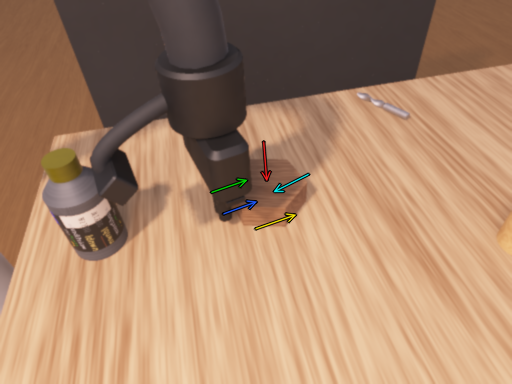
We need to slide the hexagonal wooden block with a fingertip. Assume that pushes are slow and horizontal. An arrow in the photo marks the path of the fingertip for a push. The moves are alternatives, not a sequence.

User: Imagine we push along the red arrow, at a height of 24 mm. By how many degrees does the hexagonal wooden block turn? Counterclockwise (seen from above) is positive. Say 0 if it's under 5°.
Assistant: 0

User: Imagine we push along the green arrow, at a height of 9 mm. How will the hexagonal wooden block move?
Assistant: It slides, and turns clockwise by about 25° (seen from above).
